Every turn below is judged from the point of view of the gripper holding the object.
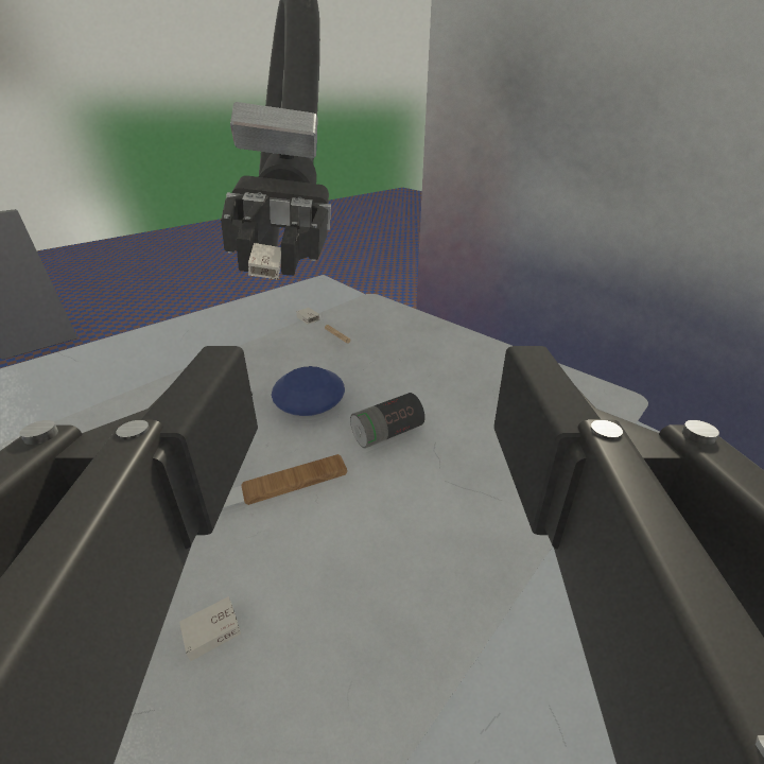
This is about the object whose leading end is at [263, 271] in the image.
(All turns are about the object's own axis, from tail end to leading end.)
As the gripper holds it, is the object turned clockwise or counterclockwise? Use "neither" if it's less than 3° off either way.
counterclockwise
